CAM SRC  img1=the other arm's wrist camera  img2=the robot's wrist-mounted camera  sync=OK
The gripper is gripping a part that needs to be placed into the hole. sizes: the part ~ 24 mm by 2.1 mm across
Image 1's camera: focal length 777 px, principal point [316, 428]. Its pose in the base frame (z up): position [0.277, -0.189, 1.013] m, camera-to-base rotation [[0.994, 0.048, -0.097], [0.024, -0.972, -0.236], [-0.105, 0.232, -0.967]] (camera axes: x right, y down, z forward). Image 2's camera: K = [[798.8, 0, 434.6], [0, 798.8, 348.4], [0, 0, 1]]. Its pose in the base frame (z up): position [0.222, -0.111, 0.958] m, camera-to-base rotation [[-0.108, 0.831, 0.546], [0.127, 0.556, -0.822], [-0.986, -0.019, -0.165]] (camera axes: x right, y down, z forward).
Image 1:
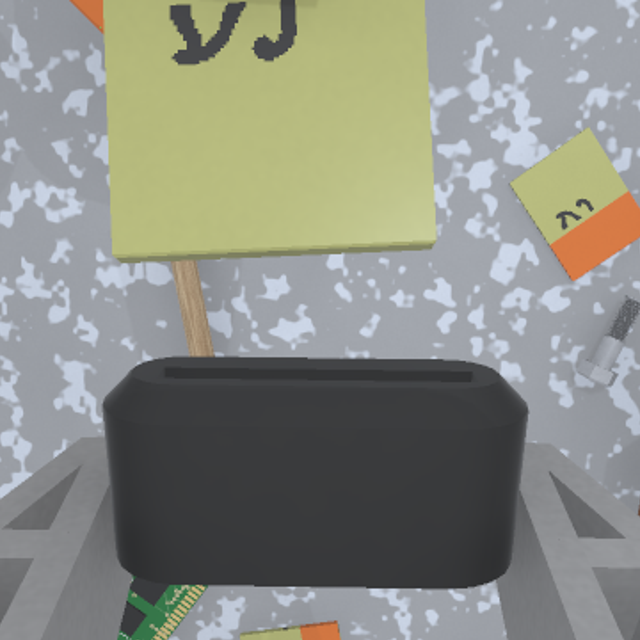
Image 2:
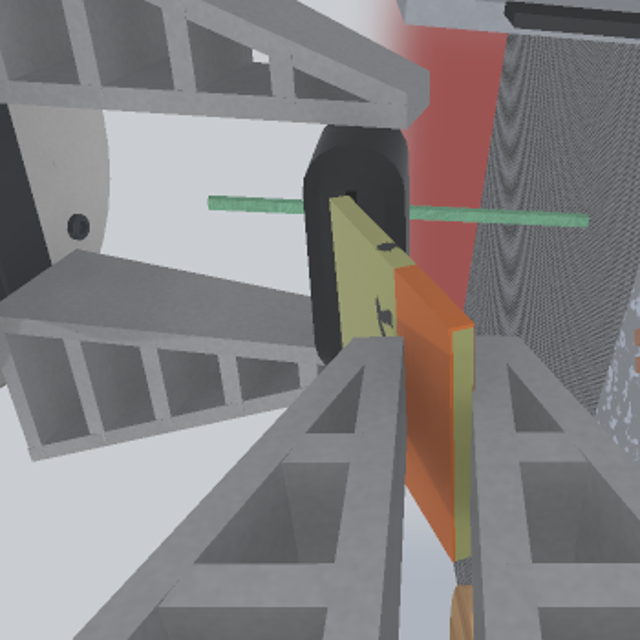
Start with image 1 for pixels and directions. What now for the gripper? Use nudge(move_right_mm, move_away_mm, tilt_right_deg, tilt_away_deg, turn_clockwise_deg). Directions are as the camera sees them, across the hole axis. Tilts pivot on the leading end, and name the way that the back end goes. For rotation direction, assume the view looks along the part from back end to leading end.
nudge(3.2, -0.9, 3, -23, 1)
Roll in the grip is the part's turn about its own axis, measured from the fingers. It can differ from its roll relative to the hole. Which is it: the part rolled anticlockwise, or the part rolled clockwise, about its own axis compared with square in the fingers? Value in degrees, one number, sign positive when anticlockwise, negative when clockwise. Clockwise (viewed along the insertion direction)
1
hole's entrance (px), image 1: [317, 374]
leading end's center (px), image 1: [275, 253]
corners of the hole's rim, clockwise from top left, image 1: [164, 367], [472, 371], [478, 382], [156, 377]
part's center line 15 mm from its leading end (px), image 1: [266, 58]
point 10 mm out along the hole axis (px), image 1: [319, 245]
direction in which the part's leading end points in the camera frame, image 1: [0.05, 1.00, -0.04]
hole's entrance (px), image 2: [349, 283]
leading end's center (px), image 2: [346, 296]
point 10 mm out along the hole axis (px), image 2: [340, 324]
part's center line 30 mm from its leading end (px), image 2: [453, 441]
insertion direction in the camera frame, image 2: [0.01, -0.55, 0.84]
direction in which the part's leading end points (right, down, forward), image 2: [-0.39, -0.46, 0.80]
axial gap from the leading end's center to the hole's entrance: 9.2 mm
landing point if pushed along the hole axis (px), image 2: [354, 260]
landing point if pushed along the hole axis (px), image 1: [276, 371]
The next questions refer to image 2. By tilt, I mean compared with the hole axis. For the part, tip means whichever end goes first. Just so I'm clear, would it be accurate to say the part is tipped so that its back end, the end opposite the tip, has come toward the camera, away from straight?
Yes
